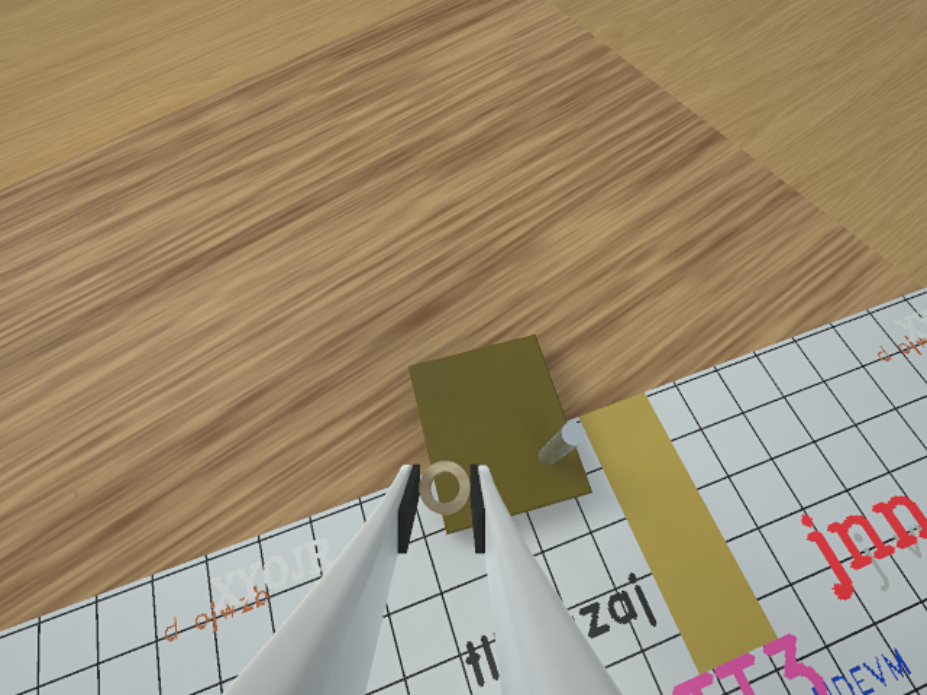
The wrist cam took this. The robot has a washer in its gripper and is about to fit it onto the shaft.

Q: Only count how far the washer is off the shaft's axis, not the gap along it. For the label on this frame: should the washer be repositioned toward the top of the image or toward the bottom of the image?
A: Top
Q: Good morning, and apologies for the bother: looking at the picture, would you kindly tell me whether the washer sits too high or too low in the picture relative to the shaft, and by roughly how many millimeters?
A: Too low, by 17.1 mm
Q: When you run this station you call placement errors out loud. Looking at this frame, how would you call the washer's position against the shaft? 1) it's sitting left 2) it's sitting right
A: 1
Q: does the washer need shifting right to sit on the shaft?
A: yes
